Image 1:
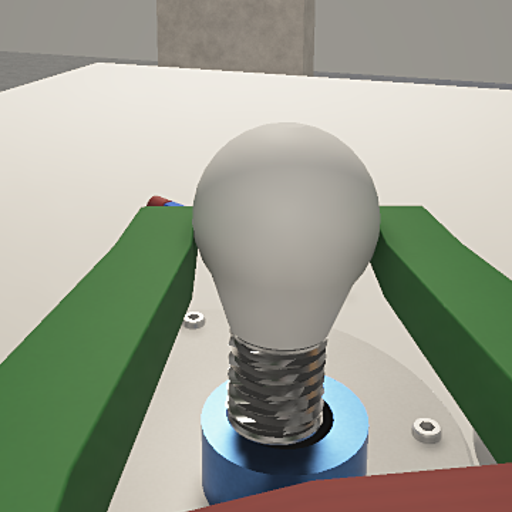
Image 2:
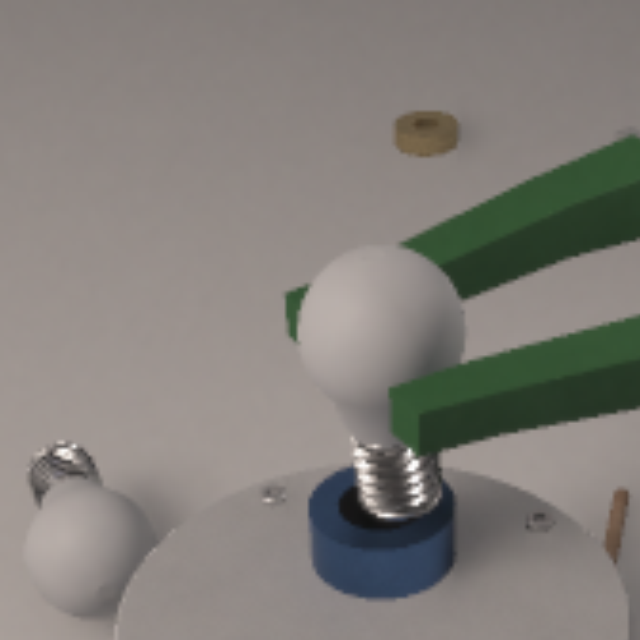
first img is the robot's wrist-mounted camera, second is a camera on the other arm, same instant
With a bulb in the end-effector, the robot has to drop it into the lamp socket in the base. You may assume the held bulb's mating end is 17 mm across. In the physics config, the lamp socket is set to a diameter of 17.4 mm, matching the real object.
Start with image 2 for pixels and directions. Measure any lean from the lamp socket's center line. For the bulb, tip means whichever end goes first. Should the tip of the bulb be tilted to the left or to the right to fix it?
The tip should be tilted to the left.
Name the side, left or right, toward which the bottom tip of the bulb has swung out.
right
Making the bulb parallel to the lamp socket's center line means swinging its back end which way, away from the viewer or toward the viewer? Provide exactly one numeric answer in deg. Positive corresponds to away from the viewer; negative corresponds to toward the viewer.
-1
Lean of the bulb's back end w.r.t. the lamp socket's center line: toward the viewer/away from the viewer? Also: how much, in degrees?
Away, 1 deg
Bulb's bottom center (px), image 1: (273, 417)
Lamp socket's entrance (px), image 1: (284, 415)
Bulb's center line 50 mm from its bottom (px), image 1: (290, 132)
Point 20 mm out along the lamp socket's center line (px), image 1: (286, 312)
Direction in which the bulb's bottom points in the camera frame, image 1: [-0.05, 0.99, 0.16]
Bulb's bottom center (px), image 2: (401, 496)
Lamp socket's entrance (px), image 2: (381, 504)
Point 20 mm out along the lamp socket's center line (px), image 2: (378, 418)
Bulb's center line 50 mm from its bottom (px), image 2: (373, 262)
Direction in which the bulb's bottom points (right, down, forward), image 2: [0.10, 0.74, 0.67]
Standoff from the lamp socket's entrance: 2.1 mm
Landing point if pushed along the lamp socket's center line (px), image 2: (401, 504)
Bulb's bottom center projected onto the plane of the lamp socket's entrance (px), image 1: (273, 427)
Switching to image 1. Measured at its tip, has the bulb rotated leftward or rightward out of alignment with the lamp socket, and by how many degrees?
Leftward, 2°
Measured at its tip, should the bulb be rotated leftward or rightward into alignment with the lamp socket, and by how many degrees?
Rightward, 2°
